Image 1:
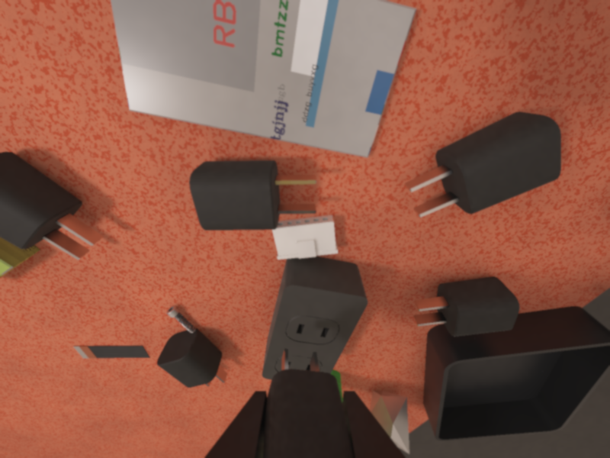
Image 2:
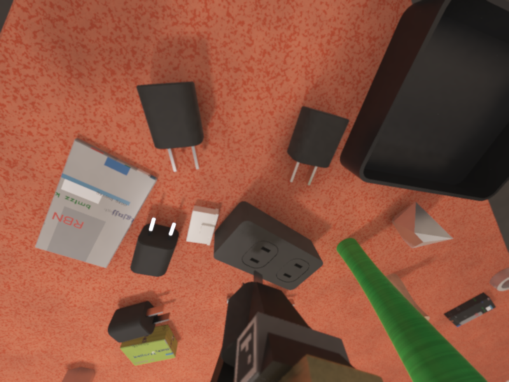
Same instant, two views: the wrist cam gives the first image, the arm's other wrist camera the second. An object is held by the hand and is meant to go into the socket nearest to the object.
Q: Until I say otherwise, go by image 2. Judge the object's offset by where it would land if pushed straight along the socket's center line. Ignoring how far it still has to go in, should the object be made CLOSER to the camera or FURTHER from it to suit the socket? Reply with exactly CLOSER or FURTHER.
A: CLOSER

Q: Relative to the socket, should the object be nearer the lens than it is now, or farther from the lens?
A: Nearer

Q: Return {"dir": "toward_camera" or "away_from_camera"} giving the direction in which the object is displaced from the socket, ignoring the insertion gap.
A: {"dir": "away_from_camera"}

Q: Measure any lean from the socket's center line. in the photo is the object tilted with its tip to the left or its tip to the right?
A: right

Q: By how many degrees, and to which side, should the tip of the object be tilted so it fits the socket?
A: 6° to the left

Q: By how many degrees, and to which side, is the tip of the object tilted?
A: 6° to the right

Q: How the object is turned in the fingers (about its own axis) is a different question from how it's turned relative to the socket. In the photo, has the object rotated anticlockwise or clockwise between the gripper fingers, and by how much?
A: It has rotated 13° clockwise between the fingers.

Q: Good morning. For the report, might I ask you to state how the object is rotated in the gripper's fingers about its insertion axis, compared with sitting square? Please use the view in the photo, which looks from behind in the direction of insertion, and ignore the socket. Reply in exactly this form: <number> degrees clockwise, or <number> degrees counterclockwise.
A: 13 degrees clockwise

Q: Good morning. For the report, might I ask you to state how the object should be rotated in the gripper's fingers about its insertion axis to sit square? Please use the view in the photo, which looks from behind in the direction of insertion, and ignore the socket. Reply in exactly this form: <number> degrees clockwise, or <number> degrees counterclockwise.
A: 13 degrees counterclockwise

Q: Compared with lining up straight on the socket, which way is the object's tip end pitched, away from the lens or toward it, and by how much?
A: Away from the lens, 10°

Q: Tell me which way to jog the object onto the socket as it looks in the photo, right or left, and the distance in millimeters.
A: Right, 8.5 millimeters

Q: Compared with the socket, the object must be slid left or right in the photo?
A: Right
